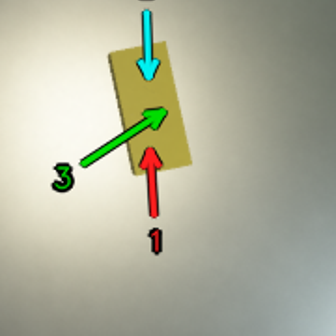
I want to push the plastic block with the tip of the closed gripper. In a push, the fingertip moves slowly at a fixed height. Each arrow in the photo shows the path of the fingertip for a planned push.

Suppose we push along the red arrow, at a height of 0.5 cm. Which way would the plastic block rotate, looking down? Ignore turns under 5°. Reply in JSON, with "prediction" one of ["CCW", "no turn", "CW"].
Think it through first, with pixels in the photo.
The push goes from (154, 214) to (150, 151).
In the photo, it goes mostly up.
The center of mass is at (148, 108).
The push's line passes through the center of mass.
Pushing up, through the center of mass, slides it with almost no turn.
Answer: {"prediction": "no turn"}
